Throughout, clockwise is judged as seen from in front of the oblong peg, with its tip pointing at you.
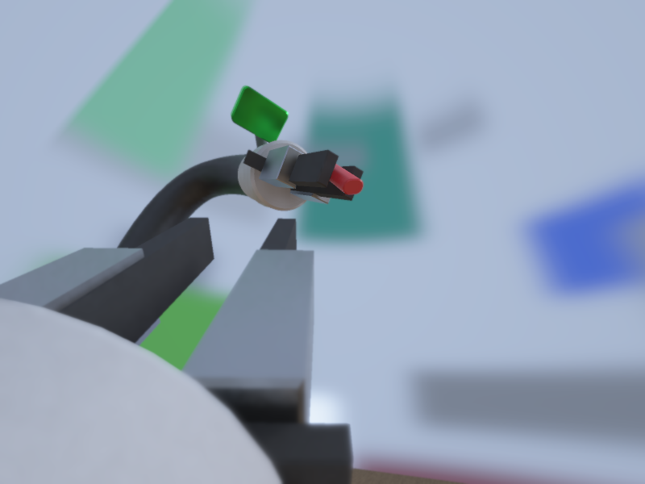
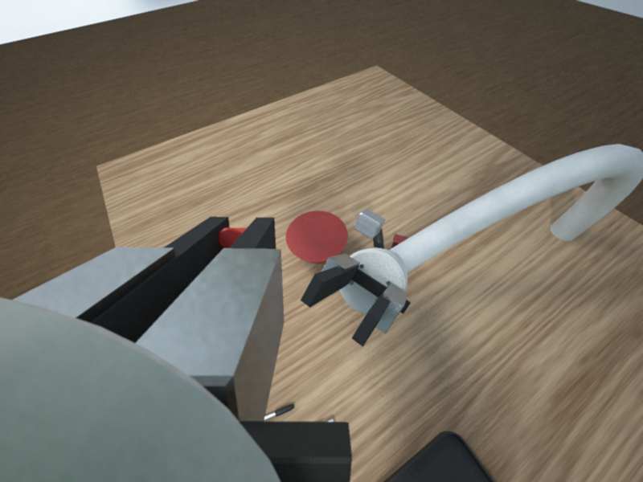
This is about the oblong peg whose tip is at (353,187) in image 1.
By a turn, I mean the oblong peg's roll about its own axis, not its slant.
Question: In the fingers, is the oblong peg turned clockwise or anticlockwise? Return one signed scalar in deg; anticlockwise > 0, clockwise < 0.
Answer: +26

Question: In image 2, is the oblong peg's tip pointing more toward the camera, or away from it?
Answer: Away
